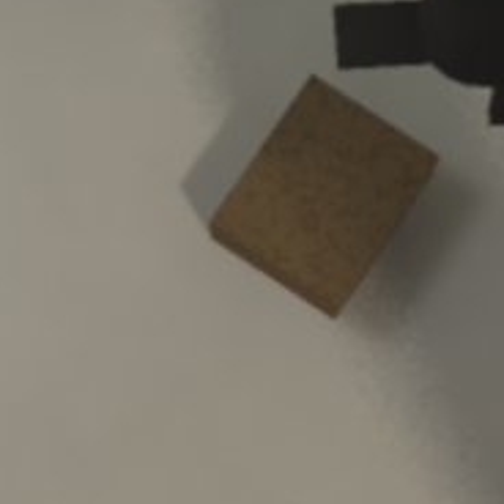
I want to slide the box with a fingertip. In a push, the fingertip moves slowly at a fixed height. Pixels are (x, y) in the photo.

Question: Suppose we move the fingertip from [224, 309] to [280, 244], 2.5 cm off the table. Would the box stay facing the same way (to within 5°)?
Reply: Yes
